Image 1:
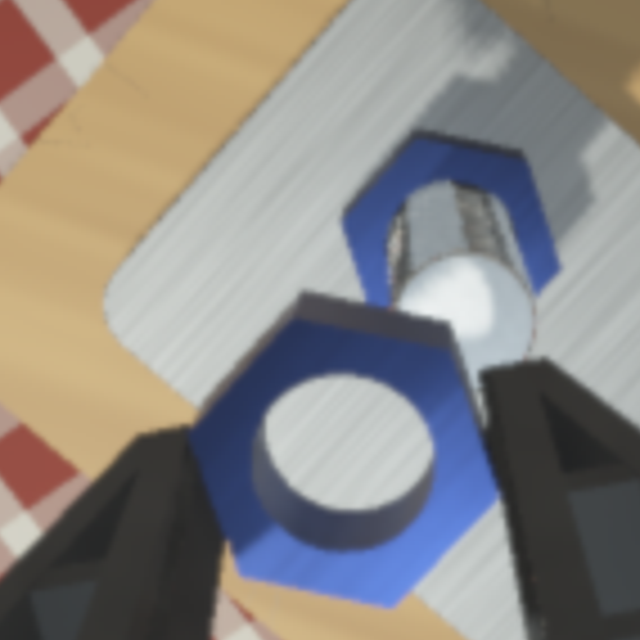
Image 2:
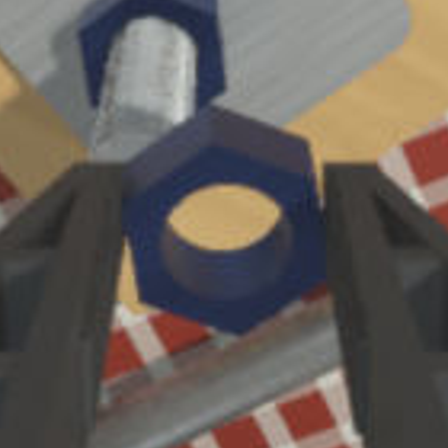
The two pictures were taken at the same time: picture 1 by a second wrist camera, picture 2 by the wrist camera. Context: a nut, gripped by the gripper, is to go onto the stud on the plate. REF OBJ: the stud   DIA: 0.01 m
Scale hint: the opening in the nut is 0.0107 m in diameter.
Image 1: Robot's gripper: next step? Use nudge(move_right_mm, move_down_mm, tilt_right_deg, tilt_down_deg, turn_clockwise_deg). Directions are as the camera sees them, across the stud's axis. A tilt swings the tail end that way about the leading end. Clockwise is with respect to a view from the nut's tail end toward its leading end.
nudge(7.3, -4.7, 2, 0, 0)
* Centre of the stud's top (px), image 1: [464, 323]
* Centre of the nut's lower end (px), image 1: [351, 427]
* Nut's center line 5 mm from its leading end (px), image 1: [346, 449]
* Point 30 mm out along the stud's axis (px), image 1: [485, 441]
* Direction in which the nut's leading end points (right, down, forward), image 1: [0.05, -0.24, 0.97]
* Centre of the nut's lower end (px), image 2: [223, 196]
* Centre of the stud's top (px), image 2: [137, 182]
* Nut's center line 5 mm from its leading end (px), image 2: [225, 223]
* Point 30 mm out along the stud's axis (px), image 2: [115, 360]
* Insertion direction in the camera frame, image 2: [0.00, -0.43, 0.90]
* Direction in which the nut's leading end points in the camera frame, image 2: [-0.03, -0.43, 0.90]
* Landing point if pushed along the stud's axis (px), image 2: [223, 151]
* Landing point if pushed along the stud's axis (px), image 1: [353, 392]
